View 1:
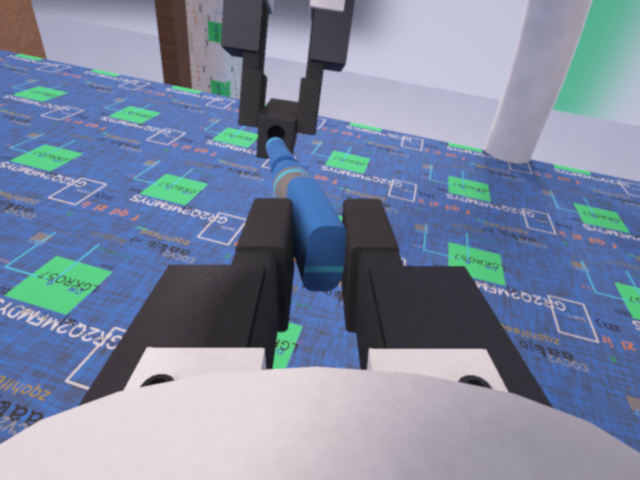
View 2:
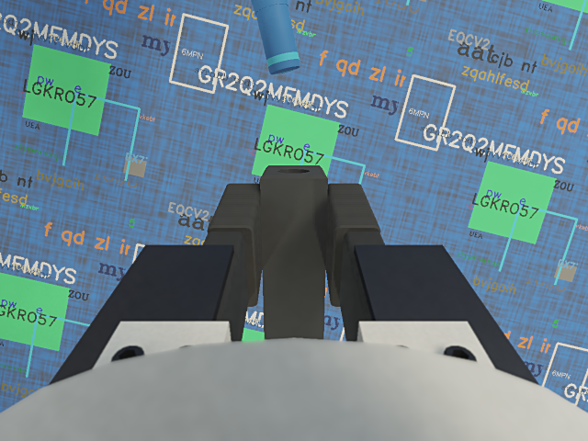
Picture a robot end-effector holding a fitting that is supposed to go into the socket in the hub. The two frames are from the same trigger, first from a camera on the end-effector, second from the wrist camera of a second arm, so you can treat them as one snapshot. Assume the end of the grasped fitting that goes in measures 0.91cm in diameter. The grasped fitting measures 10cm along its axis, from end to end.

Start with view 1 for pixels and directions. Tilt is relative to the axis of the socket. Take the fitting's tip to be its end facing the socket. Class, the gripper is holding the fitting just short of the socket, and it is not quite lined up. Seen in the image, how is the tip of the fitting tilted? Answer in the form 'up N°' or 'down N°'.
up 3°

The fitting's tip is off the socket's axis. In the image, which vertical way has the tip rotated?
Up

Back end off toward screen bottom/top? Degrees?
Toward screen bottom, 3°

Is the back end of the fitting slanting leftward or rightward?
It slants rightward.

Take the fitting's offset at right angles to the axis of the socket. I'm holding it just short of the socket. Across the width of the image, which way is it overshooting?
To the right.

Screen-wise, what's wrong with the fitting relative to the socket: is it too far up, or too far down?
It's too far up on the screen.

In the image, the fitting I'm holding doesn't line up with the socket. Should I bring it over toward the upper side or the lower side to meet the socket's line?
lower

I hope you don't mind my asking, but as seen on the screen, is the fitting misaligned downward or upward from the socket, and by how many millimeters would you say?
Upward, 0.9 mm
